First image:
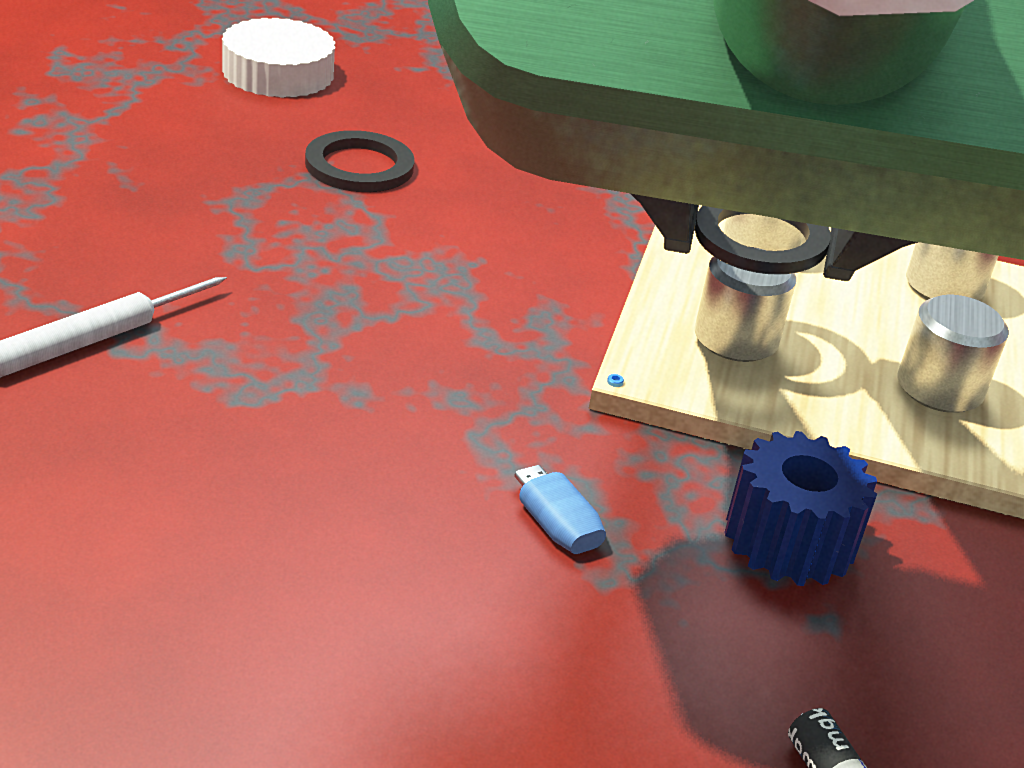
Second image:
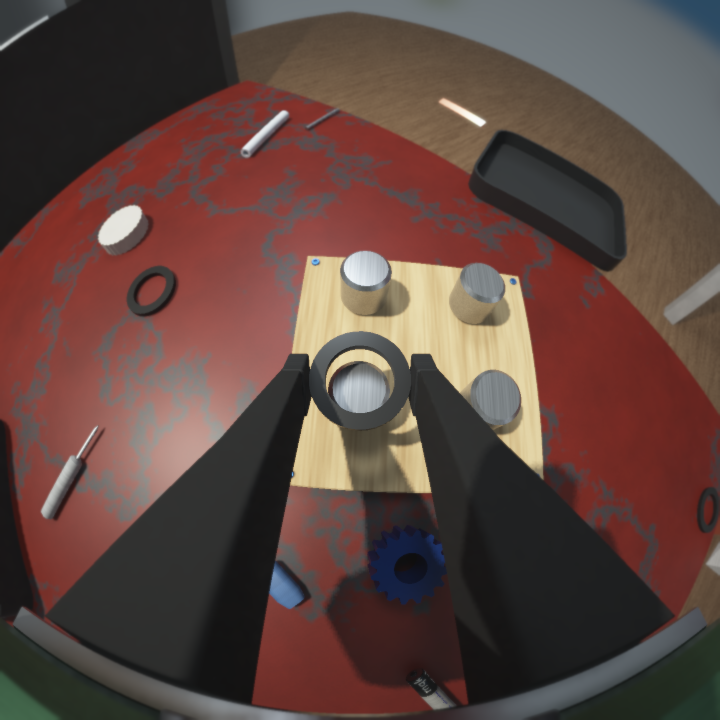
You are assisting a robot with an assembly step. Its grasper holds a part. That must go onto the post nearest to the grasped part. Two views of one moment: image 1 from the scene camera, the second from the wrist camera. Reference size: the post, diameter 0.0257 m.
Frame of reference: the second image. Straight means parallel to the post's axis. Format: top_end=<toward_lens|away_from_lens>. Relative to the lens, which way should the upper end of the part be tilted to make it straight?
top_end=away_from_lens

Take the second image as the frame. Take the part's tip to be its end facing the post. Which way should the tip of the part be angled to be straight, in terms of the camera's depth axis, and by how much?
Toward the camera, 2°

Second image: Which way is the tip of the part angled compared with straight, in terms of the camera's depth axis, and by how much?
Away from the camera, 2°

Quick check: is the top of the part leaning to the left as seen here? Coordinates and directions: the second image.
Yes.

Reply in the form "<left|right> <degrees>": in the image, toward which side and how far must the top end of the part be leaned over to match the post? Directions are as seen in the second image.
right 2

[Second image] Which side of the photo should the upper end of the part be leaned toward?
The right.
